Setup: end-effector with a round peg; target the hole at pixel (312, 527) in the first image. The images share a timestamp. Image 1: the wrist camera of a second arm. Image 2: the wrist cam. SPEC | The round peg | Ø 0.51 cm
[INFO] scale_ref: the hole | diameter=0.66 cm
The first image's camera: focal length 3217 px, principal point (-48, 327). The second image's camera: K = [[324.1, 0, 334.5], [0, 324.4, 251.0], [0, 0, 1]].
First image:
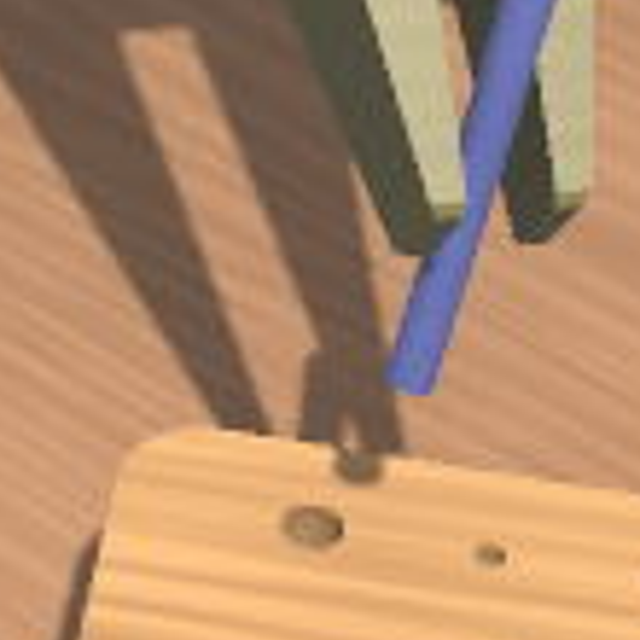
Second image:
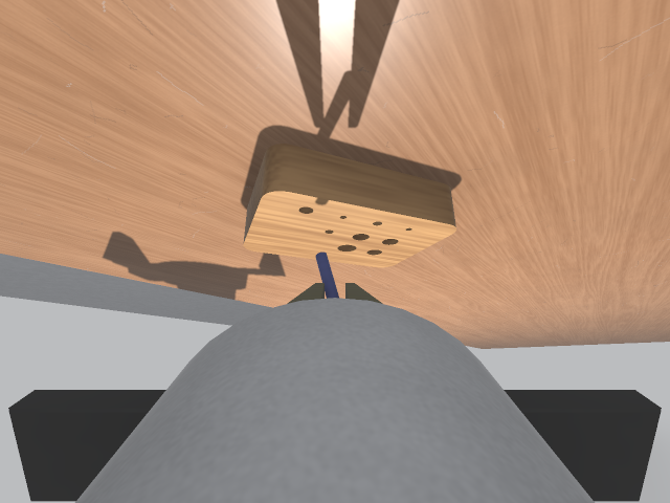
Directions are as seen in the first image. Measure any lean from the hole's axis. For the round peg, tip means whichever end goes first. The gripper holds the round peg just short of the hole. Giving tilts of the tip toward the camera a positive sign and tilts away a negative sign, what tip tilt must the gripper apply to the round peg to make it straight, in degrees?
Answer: -19°
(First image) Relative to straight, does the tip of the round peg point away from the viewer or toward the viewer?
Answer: toward
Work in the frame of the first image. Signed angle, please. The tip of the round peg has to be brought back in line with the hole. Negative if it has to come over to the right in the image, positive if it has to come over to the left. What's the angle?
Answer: -8°
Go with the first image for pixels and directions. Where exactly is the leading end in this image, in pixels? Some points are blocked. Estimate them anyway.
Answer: (408, 383)
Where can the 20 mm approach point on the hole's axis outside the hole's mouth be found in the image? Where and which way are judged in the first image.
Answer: (332, 383)
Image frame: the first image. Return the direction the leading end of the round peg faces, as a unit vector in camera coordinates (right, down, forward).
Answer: [-0.22, 0.90, 0.38]
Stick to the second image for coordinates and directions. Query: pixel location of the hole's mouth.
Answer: (306, 210)
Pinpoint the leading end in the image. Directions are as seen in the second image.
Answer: (321, 255)
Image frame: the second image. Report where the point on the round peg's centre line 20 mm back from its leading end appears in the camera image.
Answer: (332, 294)
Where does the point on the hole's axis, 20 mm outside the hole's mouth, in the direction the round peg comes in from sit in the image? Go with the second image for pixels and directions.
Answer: (304, 251)
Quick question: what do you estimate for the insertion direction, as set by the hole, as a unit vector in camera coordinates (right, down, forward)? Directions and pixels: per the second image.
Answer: [0.00, -0.94, 0.35]
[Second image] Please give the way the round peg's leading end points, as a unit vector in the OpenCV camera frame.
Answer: [-0.25, -0.79, 0.56]
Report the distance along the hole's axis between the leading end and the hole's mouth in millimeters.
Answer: 21.0 mm
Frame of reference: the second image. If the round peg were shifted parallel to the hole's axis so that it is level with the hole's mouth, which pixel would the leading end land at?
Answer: (321, 212)
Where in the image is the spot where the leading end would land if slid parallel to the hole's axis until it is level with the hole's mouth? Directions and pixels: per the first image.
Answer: (383, 535)
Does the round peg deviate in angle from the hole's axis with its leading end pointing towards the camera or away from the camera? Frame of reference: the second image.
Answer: Away
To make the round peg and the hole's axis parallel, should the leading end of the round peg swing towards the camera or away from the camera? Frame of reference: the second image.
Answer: Towards
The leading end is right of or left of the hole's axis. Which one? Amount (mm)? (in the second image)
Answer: Right, 7.2 mm
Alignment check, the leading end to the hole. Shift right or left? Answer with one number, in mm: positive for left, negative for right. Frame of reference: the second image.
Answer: 7.2
